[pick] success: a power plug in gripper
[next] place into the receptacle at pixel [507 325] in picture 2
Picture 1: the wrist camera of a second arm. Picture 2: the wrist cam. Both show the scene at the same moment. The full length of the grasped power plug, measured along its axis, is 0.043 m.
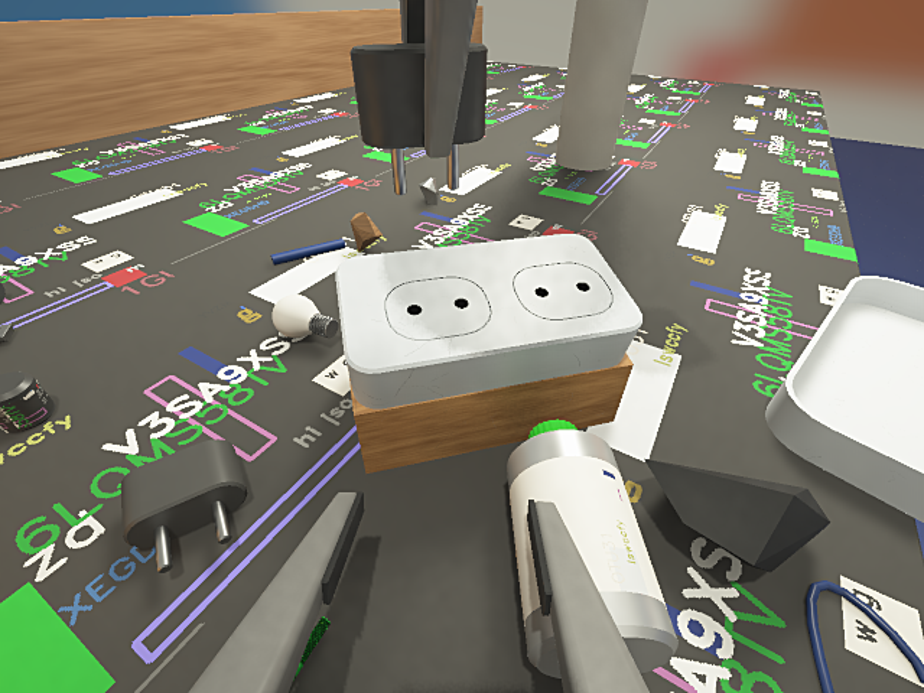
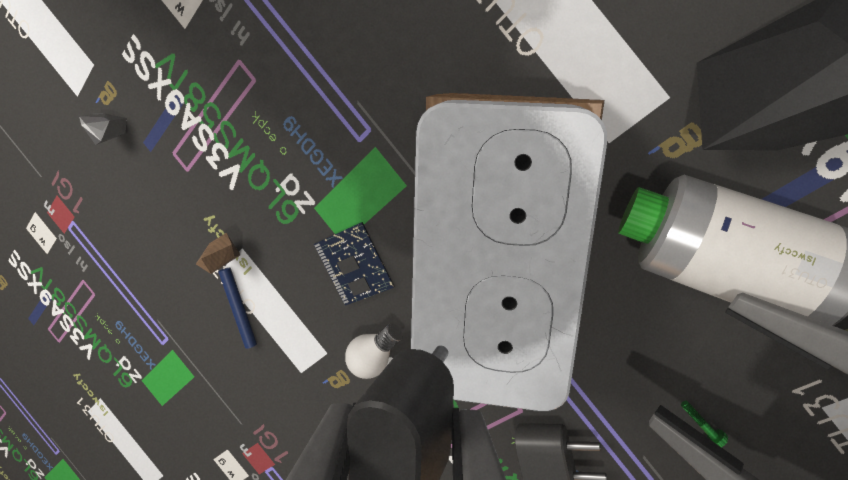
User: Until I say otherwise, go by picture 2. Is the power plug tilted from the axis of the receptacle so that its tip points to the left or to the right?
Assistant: Right
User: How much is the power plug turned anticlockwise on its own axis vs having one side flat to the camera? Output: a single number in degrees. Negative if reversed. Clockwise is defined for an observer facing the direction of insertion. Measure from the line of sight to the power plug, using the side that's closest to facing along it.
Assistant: 24
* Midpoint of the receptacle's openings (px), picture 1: (438, 306)
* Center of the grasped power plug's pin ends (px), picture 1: (427, 191)
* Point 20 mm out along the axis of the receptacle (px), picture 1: (439, 267)
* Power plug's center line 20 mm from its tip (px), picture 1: (424, 130)
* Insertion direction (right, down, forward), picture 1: [-0.06, 0.64, 0.77]
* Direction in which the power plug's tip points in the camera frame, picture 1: [0.00, 0.78, 0.63]
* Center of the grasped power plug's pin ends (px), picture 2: (441, 376)
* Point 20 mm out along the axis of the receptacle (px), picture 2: (506, 353)
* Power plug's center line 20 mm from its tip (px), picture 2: (417, 415)
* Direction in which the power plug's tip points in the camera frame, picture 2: [0.37, -0.31, 0.88]
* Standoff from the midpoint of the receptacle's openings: 38 mm
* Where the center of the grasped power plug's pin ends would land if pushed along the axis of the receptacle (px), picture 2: (454, 320)
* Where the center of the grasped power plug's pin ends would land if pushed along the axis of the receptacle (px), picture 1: (427, 272)
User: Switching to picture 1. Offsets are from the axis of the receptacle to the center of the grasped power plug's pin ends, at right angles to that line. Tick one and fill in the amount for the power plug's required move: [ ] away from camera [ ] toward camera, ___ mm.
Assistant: Toward camera, 20 mm
